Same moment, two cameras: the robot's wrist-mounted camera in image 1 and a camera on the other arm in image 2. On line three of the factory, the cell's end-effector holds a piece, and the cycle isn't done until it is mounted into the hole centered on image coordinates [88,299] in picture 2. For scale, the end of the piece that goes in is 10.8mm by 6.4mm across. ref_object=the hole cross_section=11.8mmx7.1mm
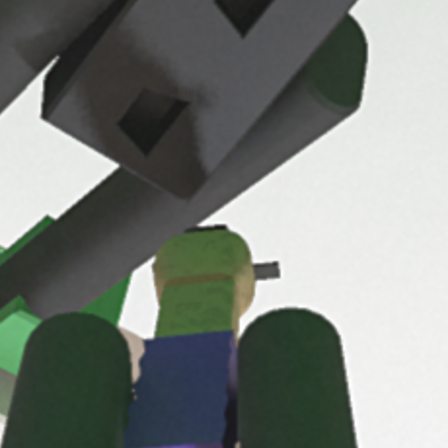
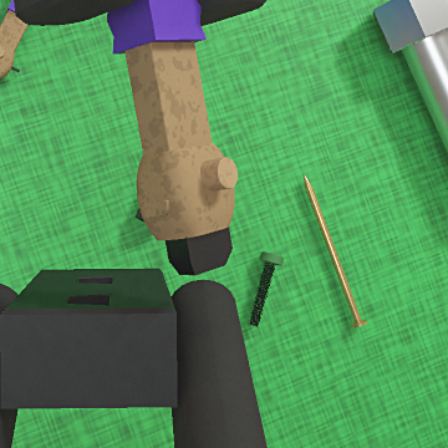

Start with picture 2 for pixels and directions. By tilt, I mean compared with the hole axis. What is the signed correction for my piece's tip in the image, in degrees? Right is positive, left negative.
-10°
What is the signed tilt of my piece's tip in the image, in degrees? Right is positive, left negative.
10°
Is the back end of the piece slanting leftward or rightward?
It slants leftward.
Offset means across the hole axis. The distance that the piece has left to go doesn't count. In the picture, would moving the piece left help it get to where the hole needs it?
Yes
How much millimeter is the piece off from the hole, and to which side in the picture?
18.6 mm to the right
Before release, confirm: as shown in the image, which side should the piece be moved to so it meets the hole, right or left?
Left
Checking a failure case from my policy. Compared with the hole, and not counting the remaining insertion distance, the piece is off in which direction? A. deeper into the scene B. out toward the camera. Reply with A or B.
B
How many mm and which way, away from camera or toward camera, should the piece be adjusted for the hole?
9.3 mm away from the camera.
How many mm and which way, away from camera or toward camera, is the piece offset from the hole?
9.3 mm toward the camera.
